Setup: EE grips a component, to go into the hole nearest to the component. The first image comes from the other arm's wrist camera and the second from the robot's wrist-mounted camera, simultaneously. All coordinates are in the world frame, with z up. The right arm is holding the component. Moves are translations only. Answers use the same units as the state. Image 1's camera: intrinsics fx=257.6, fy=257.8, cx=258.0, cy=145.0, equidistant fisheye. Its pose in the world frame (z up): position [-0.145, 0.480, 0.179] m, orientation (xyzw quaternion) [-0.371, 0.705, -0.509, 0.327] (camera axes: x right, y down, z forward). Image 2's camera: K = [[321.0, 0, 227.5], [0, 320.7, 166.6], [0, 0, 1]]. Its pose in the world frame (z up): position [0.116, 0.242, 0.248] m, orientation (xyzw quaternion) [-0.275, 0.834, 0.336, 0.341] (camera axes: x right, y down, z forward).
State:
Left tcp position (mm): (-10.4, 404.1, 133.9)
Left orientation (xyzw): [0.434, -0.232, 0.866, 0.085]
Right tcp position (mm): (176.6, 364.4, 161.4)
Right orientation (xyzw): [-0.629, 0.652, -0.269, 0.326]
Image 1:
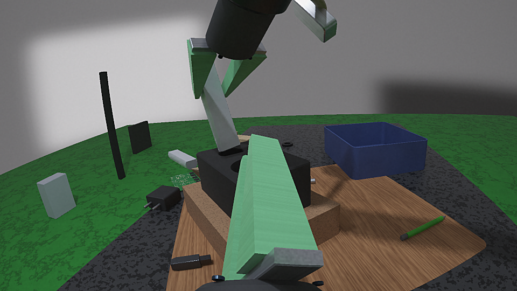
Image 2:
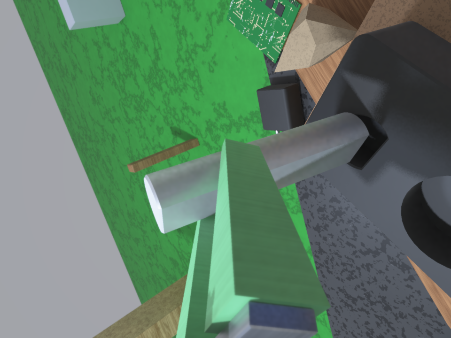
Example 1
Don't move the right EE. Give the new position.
(176.6, 364.4, 161.4)

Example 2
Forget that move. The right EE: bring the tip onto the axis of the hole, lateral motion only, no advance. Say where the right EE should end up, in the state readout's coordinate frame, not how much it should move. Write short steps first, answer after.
Now at (176.6, 364.4, 161.4)
Move by (-5.1, 1.2, 0.0)
x: 176.6 - 5.1 = 171.5
y: 364.4 + 1.2 = 365.6
z: 161.4 + 0.0 = 161.4
Answer: (171.5, 365.6, 161.4)
